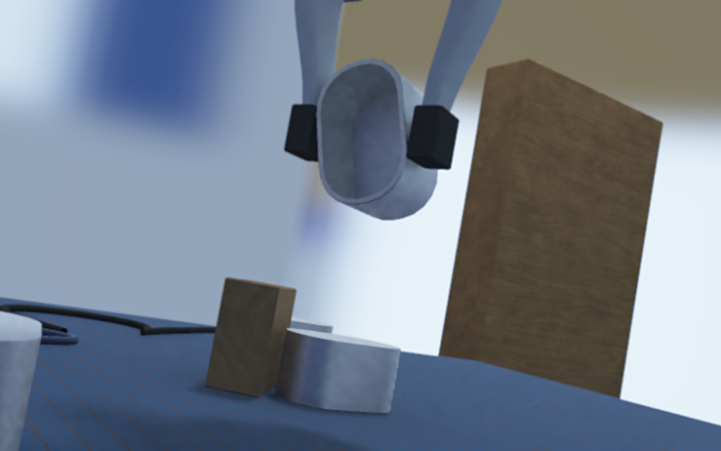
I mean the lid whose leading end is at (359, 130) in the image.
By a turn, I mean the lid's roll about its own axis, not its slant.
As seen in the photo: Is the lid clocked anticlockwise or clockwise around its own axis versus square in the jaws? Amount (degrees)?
Anticlockwise, 16°
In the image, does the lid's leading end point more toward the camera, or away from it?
Toward
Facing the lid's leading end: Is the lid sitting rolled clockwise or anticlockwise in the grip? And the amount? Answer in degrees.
Anticlockwise, 16°
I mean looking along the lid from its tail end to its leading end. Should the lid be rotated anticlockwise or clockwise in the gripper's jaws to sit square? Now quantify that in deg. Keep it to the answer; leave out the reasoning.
Anticlockwise, 16°
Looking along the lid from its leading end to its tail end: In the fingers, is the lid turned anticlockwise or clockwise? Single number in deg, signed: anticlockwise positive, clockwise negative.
16
